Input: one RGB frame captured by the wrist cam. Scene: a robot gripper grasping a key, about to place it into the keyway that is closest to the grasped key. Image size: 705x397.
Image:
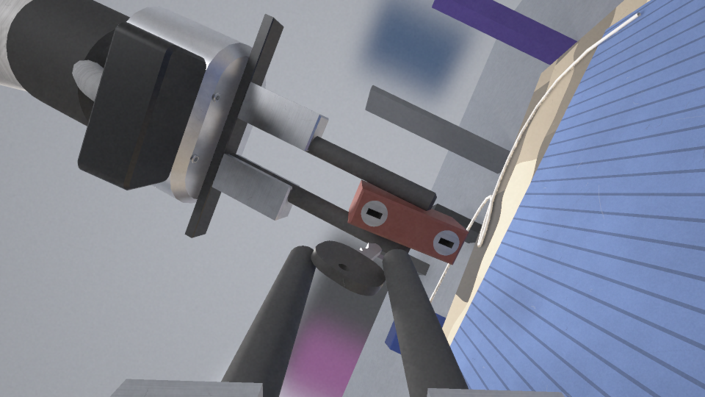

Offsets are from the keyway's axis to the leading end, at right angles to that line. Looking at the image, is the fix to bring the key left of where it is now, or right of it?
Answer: The fix is to bring it right.
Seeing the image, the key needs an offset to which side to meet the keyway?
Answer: The right
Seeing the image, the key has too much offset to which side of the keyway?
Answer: The left
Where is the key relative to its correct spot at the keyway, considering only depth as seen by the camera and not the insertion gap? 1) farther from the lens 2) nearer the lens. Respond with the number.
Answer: 1
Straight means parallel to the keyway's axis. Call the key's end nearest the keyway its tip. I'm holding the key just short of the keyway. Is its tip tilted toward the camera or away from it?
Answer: Away from the camera.
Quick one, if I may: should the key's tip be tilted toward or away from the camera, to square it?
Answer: Toward
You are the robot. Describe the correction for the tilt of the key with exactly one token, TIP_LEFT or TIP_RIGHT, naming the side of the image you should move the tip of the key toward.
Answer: TIP_LEFT
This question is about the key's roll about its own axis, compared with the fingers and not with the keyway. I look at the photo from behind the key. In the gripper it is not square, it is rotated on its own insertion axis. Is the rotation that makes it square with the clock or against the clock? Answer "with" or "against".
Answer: against
